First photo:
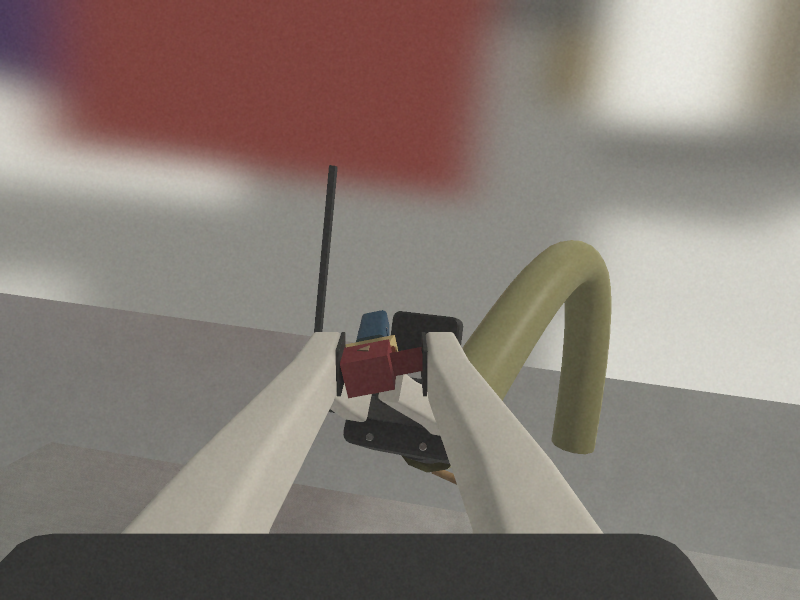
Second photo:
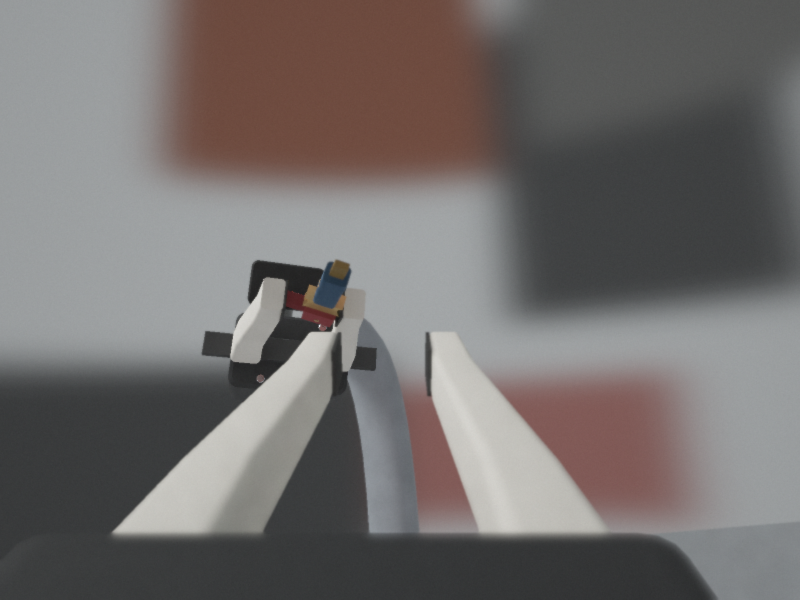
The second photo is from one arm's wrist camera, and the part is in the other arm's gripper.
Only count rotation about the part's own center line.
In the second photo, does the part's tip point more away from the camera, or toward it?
toward
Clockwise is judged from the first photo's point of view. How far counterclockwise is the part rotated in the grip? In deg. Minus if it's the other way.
11
